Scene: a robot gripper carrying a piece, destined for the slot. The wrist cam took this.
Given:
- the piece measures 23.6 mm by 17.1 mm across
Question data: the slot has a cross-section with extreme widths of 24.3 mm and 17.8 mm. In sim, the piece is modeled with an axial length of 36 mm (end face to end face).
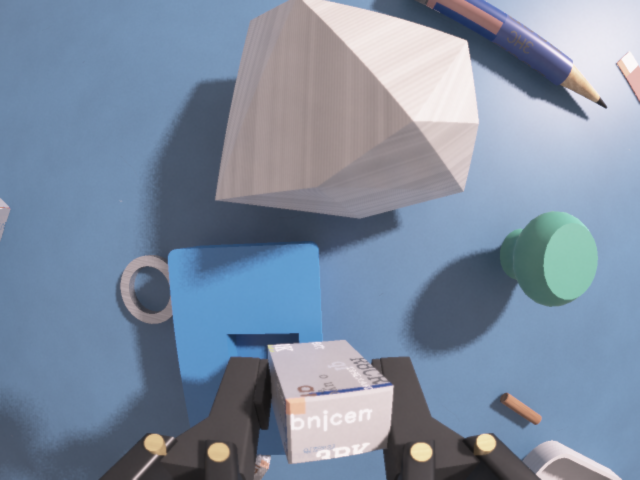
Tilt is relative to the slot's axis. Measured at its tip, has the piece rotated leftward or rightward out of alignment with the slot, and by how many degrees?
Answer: Leftward, 13°
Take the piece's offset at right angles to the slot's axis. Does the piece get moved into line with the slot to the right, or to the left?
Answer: left
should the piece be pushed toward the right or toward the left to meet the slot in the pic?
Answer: toward the left
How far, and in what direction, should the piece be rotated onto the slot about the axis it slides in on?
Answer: 2 degrees counterclockwise
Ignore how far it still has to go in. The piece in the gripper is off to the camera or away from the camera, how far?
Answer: To the camera, 4 mm.
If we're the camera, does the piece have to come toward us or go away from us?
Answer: away from us
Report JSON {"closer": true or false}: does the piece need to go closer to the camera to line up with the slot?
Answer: {"closer": false}
